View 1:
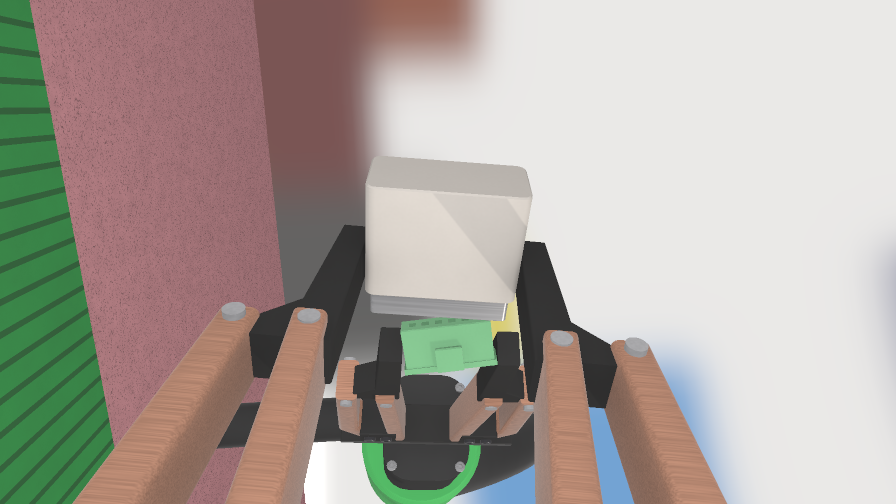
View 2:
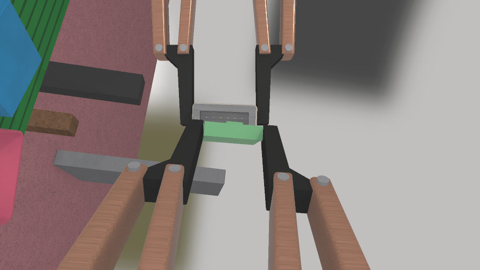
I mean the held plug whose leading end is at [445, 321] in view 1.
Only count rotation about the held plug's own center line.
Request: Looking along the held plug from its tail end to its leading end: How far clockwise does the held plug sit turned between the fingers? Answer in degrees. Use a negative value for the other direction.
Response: -2.0
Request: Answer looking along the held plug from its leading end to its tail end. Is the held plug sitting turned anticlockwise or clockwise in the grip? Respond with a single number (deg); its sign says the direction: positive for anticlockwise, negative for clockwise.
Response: -2.0
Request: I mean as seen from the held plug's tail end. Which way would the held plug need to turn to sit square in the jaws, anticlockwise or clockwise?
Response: clockwise
